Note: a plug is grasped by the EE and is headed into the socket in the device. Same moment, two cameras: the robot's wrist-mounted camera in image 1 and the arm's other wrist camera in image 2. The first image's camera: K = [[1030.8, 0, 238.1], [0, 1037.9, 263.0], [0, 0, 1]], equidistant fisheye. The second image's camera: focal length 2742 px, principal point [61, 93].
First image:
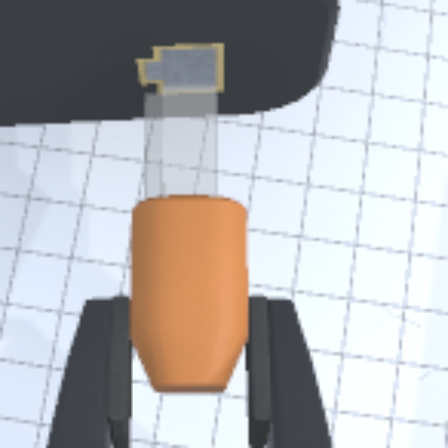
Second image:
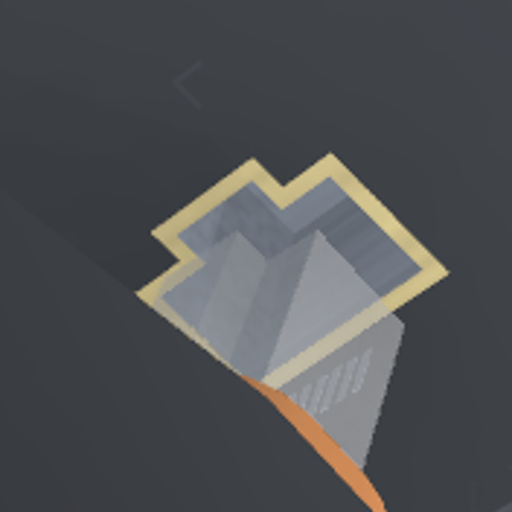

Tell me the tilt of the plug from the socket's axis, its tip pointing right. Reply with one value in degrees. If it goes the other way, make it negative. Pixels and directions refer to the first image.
2
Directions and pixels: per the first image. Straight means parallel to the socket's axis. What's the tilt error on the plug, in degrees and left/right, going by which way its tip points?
2° right
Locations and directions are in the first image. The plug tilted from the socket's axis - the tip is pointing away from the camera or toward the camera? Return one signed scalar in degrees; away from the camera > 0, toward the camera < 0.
-2
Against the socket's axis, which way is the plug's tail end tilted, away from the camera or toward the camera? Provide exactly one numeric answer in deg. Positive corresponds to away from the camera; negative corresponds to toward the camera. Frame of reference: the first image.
2
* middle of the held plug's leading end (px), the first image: [189, 100]
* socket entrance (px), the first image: [189, 69]
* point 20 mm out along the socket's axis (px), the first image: [194, 216]
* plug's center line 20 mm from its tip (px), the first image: [189, 252]
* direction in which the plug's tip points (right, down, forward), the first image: [-0.01, -0.97, 0.24]
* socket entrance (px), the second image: [289, 283]
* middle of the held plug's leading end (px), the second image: [274, 329]
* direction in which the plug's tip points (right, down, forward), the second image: [0.27, -0.48, 0.84]
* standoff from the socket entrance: 4.4 mm
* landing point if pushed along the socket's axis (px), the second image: [287, 281]
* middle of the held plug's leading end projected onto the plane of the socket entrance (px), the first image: [188, 69]
